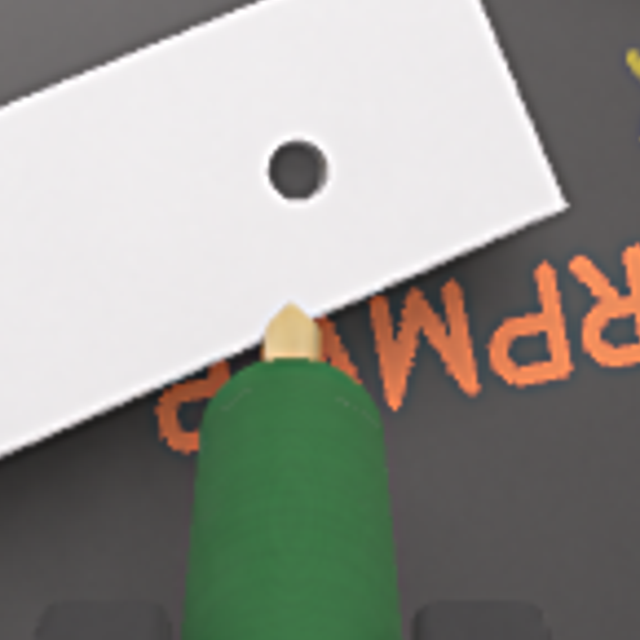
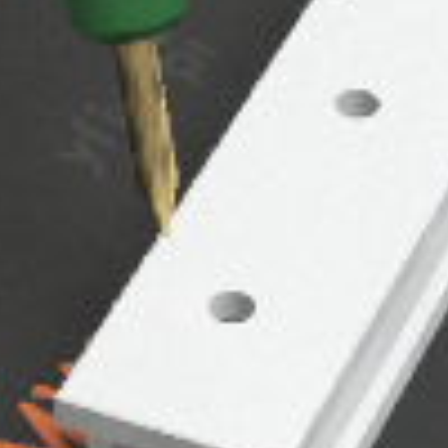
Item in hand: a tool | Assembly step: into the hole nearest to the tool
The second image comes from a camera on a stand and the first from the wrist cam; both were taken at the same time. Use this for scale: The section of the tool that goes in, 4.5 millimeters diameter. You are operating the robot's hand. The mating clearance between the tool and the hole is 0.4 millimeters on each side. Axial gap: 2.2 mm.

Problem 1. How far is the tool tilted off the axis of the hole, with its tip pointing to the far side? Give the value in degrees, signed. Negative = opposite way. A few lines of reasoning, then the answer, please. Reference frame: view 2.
If it were straight, the tool would be seen about 48° from end-on
It's seen about 70° from end-on
Its rear end leans 70 - 48 = 22° to the far side, so its tip points to the near side
=> -22
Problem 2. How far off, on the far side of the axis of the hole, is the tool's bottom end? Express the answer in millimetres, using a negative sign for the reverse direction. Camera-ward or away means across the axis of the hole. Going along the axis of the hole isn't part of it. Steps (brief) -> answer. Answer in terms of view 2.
Tip at (166, 237), hole at (231, 307)
Gap along the axis ≈ 2.2 mm
Pushed straight in, it lands at (166, 252)
Its miss has a component of 54.2 px to the far side
Scale that way ≈ 6.26 px/mm
Offset = 54.2 / 6.26 = 8.7 mm
=> 8.7
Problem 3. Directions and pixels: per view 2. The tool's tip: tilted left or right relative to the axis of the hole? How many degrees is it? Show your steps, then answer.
Tip at (166, 237)
20 mm back along its center line: (137, 64)
If it were straight, that would be at (166, 96)
The difference has a component of 29.3 px left
At about 9.4 px/mm, that's 29.3 / 9.4 = 3.1 mm
Its rear end leans asin(3.1 / 20) = 9° that way, so its tip points right
=> 9° right
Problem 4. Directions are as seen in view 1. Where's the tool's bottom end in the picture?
(291, 305)
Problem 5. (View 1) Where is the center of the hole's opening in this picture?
(298, 170)
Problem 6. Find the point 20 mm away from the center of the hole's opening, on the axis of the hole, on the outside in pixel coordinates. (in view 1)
(340, 155)
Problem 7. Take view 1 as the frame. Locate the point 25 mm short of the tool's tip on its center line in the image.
(291, 437)
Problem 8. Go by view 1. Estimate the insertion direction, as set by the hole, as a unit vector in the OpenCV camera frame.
[-0.15, 0.04, 0.99]
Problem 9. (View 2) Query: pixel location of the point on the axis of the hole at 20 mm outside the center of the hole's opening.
(233, 166)
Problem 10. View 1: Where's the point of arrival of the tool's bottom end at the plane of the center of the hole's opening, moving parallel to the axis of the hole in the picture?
(287, 305)
